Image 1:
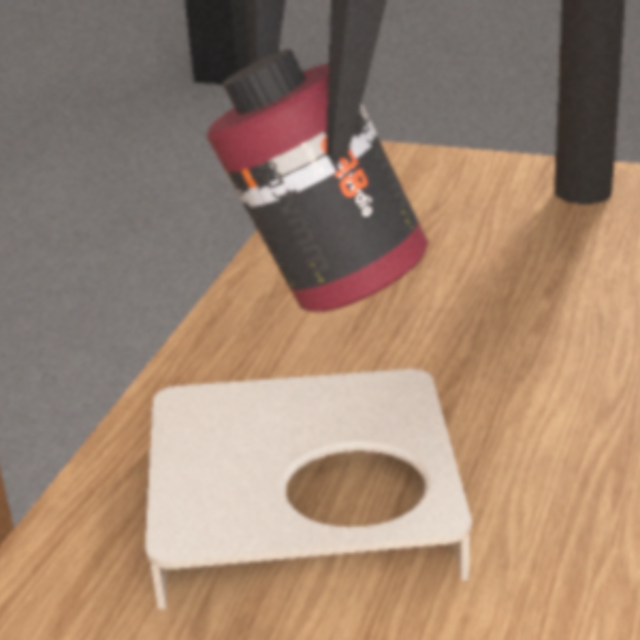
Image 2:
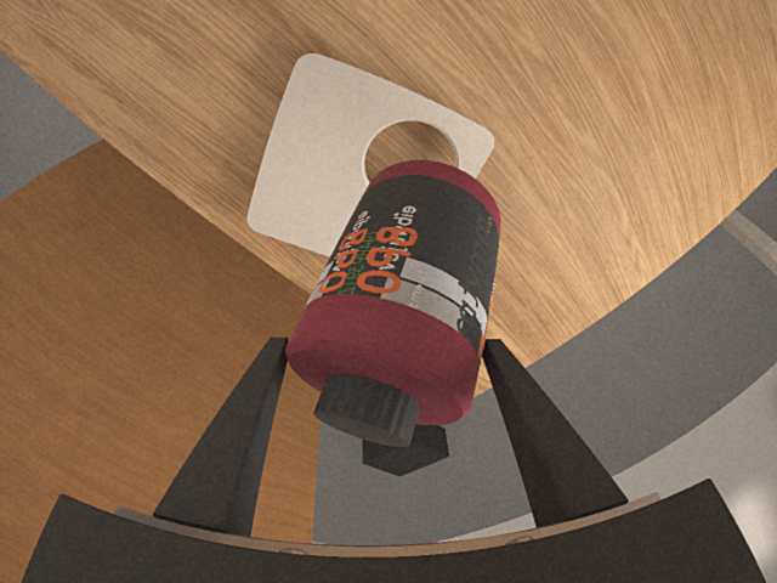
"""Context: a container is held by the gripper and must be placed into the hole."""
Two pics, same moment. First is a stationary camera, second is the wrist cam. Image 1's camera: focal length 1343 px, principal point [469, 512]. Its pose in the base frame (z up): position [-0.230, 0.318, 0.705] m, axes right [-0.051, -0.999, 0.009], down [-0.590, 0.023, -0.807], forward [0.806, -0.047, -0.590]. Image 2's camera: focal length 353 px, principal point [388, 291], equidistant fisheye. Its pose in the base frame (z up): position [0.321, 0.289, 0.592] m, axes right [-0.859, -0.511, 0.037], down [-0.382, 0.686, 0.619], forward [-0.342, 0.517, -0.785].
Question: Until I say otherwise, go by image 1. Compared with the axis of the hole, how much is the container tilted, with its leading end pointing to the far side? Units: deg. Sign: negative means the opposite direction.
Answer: -9

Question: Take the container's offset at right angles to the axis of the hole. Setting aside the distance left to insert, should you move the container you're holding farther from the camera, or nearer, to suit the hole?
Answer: Nearer

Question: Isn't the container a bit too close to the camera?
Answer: No

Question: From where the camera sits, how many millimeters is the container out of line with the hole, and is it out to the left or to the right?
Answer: 8.1 mm, to the right

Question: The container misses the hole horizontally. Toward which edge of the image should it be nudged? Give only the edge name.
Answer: left

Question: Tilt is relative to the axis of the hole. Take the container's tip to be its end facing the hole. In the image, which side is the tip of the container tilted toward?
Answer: Right

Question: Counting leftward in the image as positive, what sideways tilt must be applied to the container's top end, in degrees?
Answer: -24°
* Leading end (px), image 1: [365, 277]
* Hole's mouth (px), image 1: [355, 482]
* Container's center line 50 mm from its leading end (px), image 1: [307, 165]
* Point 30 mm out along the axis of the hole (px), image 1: [352, 425]
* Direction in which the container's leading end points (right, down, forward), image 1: [0.41, 0.79, 0.45]
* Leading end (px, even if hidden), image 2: [431, 215]
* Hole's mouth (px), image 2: [410, 165]
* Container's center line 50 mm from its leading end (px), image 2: [399, 315]
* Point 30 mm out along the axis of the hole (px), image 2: [415, 181]
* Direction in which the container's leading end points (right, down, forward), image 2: [0.29, -0.79, 0.53]
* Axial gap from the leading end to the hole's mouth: 97.9 mm
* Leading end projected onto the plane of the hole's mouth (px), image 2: [410, 152]
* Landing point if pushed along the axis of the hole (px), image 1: [373, 475]
